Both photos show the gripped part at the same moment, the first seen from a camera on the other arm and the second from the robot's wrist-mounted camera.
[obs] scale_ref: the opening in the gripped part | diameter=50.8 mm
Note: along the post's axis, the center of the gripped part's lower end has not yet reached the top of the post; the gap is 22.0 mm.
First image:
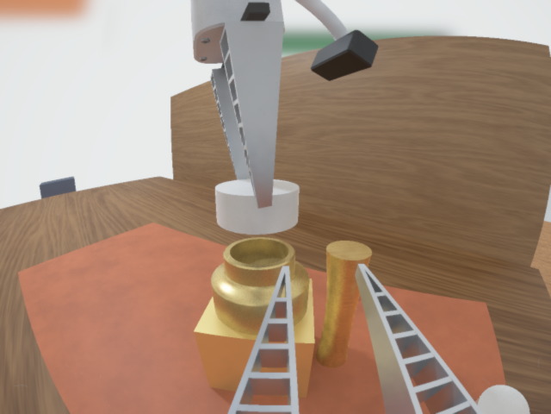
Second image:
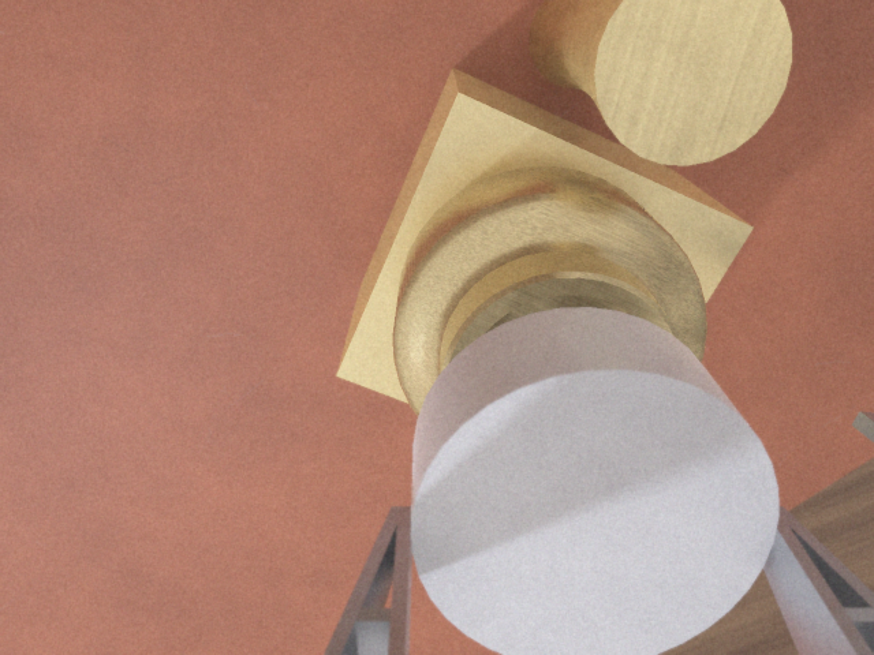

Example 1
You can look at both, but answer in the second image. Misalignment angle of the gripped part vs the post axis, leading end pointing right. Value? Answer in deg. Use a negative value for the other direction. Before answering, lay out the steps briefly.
Leading end at (567, 449)
20 mm back along its center line: (590, 521)
If it were straight, that would be at (588, 522)
The difference has a component of 1.8 px right
At about 6.65 px/mm, that's 1.8 / 6.65 = 0.3 mm
Its tail end leans asin(0.3 / 20) = 1° that way, so its leading end points left
Final answer: -1
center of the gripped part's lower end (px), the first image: (257, 219)
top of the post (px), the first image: (259, 250)
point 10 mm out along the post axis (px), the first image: (258, 237)
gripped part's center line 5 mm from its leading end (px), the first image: (257, 212)
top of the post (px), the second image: (563, 389)
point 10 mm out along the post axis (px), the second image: (571, 414)
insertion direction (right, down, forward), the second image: [0.00, -0.40, 0.92]
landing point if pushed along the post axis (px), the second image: (550, 389)
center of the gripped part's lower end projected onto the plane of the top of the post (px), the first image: (258, 249)
